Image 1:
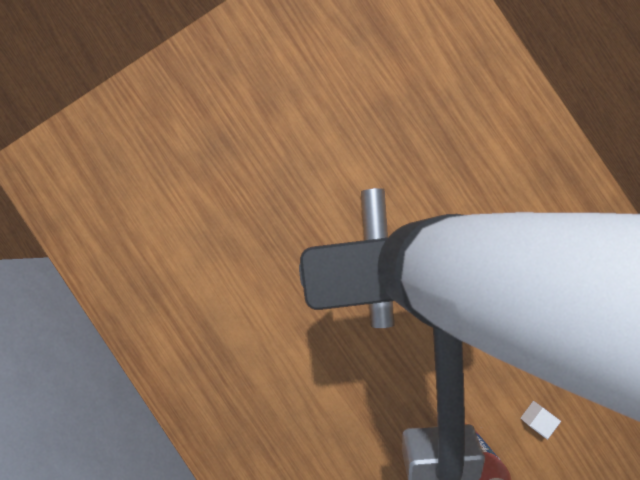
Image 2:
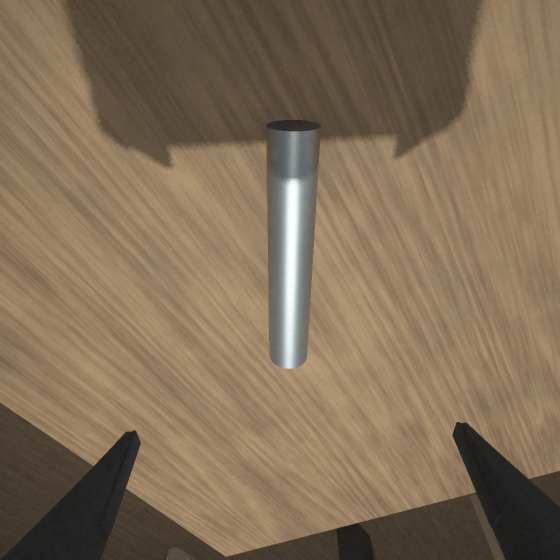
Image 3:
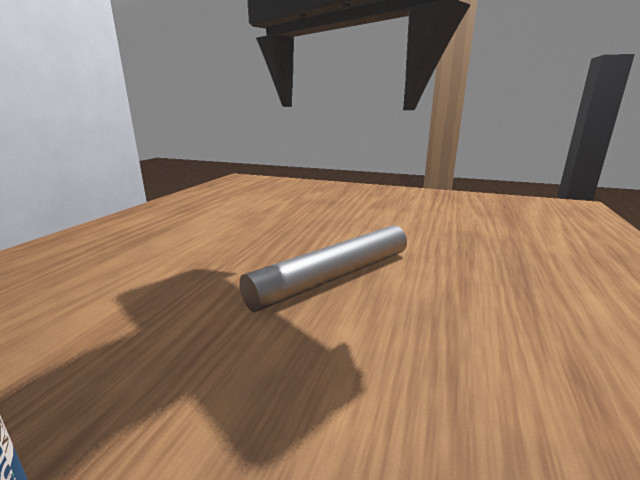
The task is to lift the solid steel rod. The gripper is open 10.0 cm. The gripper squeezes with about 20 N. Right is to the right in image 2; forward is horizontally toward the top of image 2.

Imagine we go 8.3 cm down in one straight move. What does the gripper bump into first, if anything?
Nothing
